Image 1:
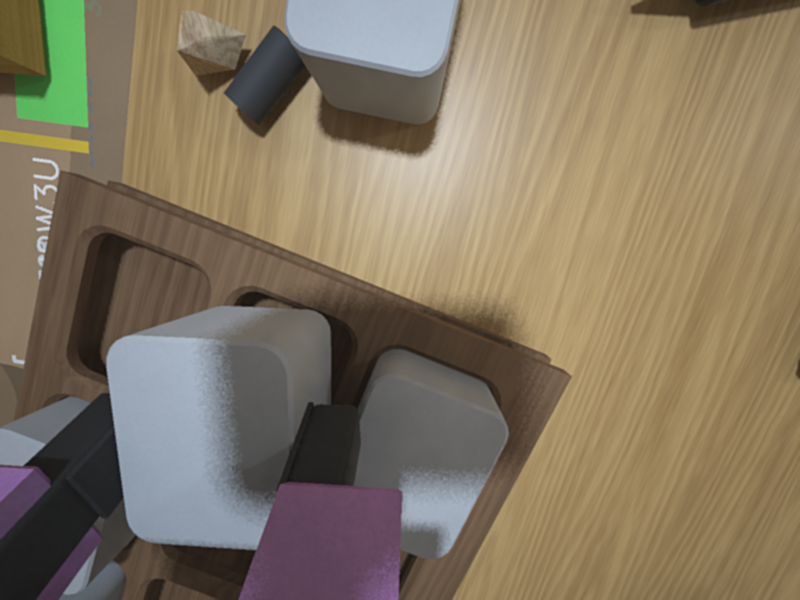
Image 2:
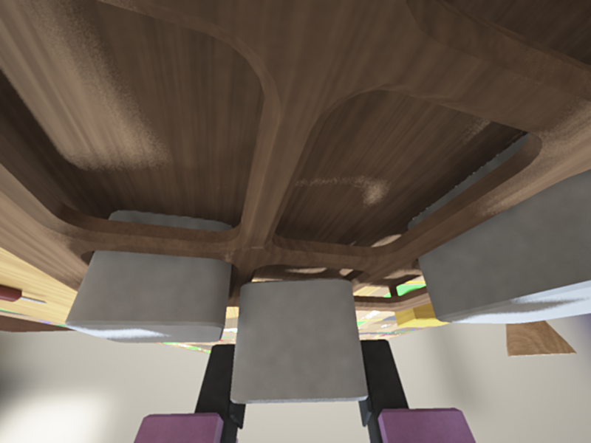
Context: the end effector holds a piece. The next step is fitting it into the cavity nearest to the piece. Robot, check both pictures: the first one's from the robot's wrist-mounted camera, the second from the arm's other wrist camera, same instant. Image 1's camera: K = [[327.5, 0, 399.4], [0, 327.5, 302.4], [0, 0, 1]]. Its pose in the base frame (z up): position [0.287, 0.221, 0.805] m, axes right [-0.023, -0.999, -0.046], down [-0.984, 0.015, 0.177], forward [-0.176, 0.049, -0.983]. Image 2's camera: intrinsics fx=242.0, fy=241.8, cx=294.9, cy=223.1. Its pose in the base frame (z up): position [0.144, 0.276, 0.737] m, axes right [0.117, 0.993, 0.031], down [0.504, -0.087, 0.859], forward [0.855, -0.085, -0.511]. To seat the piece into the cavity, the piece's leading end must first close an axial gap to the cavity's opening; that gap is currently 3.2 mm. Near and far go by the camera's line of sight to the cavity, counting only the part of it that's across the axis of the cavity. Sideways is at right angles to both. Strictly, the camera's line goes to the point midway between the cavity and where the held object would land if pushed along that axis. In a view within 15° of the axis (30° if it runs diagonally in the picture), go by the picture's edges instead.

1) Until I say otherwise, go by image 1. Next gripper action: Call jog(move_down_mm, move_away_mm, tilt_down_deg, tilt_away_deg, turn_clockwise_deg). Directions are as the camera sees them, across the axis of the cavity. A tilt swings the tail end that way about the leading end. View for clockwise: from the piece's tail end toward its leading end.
jog(-0.2, 0.1, 0, 0, 20)
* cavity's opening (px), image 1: (273,380)
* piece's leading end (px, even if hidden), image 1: (269,385)
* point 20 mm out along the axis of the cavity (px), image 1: (239,412)
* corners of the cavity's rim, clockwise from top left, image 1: (236,284), (358,333), (306,467), (194,424)
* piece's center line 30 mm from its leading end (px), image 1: (210,443)
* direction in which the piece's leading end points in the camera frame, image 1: [0.04, -0.18, 0.98]
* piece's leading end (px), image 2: (298,297)
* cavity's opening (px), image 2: (298,289)
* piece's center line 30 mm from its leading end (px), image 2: (300,384)
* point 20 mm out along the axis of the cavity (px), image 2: (300,342)
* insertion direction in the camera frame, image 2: [-0.03, -0.86, 0.51]
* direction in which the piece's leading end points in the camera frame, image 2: [-0.02, -0.86, 0.51]
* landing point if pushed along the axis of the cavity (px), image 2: (298,289)
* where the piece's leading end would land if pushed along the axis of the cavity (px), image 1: (273,380)
